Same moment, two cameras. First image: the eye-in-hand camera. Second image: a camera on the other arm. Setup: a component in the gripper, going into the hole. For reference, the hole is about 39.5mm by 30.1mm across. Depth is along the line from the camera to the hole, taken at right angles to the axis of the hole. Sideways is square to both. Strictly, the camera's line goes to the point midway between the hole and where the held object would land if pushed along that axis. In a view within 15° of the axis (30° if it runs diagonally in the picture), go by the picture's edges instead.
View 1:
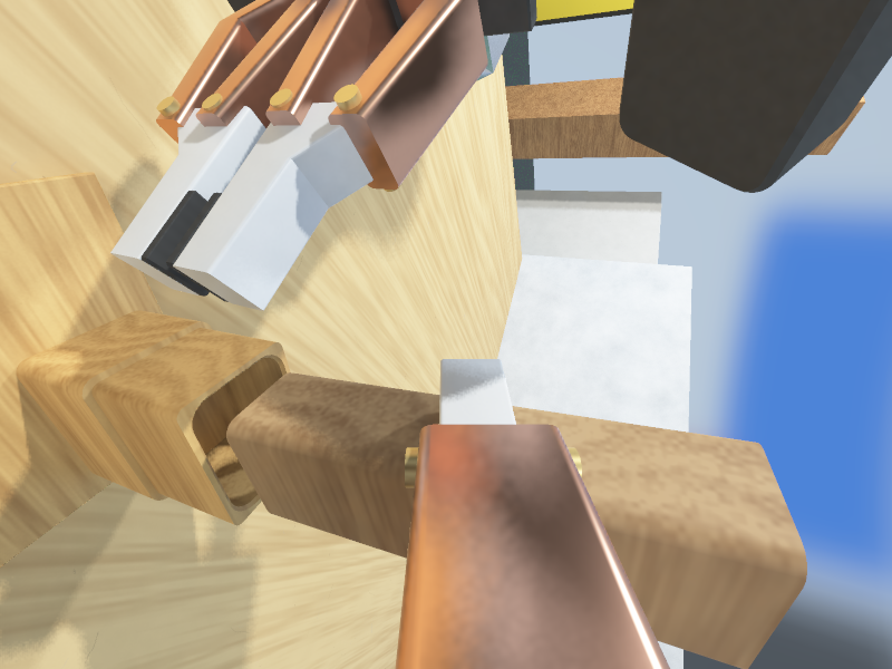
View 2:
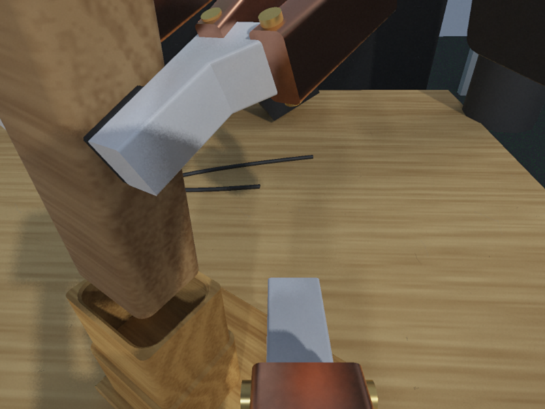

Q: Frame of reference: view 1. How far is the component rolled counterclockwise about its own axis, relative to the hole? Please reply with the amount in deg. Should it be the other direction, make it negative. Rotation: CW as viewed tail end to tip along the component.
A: 1.1
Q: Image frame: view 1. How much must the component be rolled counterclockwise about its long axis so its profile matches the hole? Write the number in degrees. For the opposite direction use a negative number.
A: -1.1
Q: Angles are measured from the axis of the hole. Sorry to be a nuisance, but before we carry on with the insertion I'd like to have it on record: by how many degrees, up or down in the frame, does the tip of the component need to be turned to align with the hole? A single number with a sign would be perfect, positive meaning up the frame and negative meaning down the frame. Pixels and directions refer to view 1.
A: +2.6°
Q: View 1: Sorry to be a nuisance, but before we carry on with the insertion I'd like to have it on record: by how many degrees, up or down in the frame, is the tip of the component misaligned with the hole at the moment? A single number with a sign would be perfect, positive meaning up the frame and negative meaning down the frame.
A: -2.6°
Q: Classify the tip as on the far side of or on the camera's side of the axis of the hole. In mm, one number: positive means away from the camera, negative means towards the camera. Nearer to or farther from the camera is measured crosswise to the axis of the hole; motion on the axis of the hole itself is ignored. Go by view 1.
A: -0.7
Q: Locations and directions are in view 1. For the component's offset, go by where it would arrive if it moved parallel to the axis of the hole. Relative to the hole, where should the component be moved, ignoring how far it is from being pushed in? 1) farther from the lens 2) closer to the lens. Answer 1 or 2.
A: 1
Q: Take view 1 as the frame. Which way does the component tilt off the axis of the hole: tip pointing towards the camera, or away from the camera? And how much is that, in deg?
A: Away, 2.8 deg
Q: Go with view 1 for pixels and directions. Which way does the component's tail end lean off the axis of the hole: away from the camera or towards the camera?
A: Towards
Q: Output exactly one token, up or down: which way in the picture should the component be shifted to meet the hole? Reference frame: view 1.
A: up
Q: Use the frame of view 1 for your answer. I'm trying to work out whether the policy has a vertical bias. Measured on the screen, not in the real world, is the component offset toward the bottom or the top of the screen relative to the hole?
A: Bottom
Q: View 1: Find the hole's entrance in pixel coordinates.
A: (258,432)
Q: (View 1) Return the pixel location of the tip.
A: (283,442)
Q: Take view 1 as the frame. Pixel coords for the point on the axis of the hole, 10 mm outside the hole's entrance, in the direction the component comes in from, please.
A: (285,440)
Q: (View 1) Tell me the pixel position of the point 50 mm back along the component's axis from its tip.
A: (444,480)
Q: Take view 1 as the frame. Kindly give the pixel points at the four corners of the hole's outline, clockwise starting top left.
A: (186,415), (276,350), (307,443), (240,516)
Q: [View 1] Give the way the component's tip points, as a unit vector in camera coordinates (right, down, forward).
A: [-0.93, -0.08, 0.36]
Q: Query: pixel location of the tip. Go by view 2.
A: (139,268)
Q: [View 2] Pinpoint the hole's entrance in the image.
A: (143,290)
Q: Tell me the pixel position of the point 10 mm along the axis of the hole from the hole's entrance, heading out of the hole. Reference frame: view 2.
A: (136,271)
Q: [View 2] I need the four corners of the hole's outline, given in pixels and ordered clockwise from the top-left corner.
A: (73,293), (142,244), (213,287), (145,353)
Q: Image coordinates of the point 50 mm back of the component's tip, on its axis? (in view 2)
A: (95,137)
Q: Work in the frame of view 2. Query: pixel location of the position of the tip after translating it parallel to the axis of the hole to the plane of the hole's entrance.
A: (146,288)
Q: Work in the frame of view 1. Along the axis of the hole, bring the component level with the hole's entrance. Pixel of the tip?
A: (256,434)
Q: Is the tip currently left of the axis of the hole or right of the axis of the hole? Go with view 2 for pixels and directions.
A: Right
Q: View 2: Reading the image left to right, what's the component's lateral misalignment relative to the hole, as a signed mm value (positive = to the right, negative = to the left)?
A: +1.0 mm
